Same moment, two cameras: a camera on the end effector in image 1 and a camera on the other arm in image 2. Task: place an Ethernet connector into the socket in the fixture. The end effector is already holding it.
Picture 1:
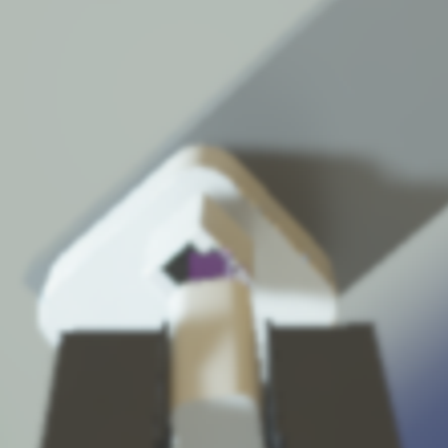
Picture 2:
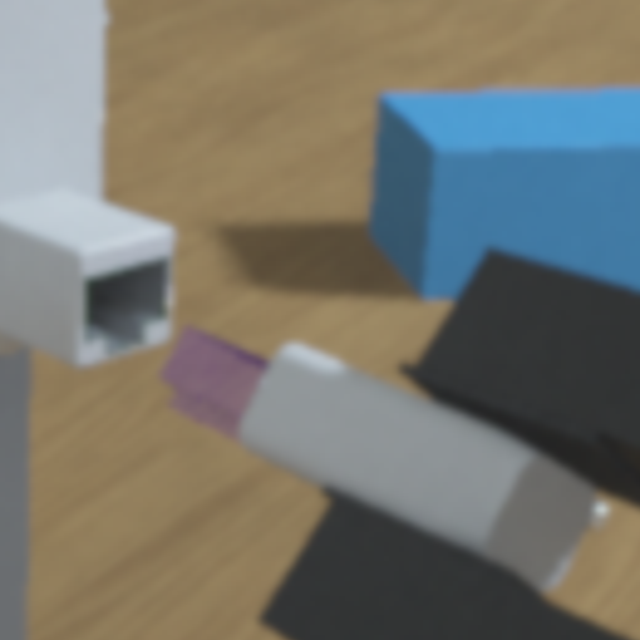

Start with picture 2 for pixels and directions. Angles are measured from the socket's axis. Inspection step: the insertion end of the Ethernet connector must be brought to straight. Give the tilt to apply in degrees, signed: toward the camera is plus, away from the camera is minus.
3°

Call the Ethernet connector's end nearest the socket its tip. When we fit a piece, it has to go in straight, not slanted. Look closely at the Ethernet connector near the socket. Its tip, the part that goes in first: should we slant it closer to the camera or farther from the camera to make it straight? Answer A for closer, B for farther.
A

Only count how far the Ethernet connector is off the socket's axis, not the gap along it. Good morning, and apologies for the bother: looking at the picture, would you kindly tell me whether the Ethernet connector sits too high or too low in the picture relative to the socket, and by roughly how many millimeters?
Too low, by 4.0 mm

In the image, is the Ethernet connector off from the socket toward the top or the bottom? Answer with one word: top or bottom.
bottom

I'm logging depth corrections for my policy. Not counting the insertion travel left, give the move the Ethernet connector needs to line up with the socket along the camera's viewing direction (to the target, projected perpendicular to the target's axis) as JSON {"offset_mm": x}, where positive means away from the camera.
{"offset_mm": -3.6}

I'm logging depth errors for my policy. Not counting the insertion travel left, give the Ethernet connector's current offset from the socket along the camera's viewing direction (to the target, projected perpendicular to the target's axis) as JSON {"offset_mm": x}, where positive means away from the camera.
{"offset_mm": 3.6}

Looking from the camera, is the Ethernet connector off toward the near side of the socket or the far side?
Far side

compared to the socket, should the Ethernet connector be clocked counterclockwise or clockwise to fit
counterclockwise

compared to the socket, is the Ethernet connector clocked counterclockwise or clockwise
clockwise

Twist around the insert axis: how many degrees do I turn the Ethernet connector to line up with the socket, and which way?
34°, counterclockwise
